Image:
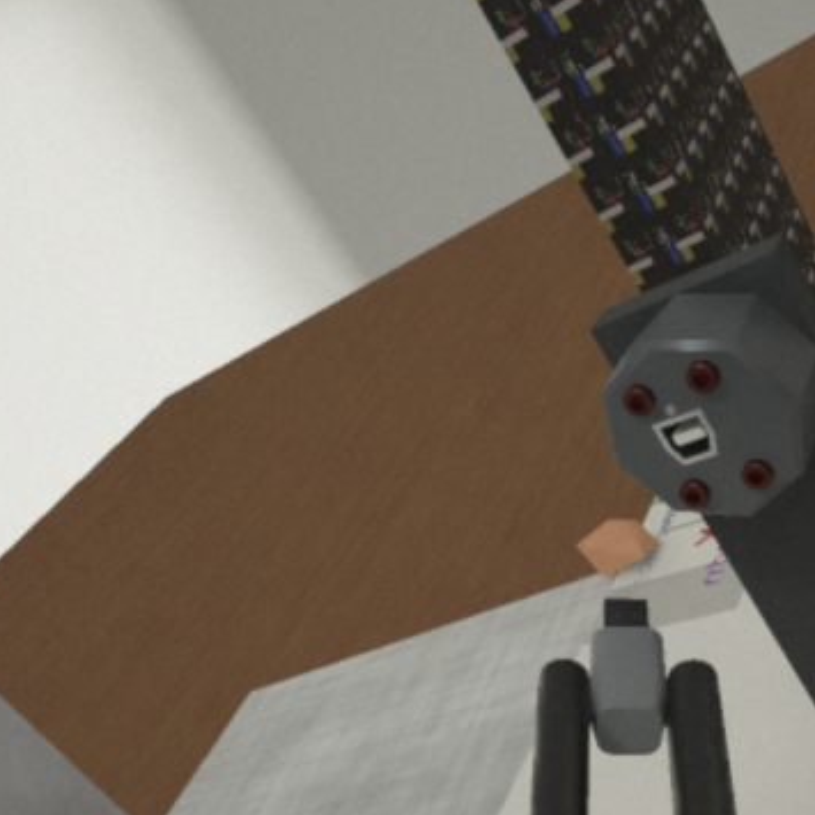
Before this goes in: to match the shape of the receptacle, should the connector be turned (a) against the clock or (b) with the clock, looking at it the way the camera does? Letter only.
a
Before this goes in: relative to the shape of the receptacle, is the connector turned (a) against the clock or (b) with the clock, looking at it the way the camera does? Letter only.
b
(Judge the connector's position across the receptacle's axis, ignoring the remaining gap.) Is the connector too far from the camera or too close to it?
Too far from the camera, by 17 mm.
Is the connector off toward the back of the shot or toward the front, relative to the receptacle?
Toward the back
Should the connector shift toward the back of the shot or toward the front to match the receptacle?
Toward the front
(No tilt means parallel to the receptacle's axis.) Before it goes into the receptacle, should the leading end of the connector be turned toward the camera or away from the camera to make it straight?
toward
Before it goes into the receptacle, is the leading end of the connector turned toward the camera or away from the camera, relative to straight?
away
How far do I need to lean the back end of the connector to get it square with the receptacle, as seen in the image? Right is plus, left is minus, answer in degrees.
-15.0°
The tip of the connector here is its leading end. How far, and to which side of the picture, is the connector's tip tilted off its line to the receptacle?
15.0° to the left
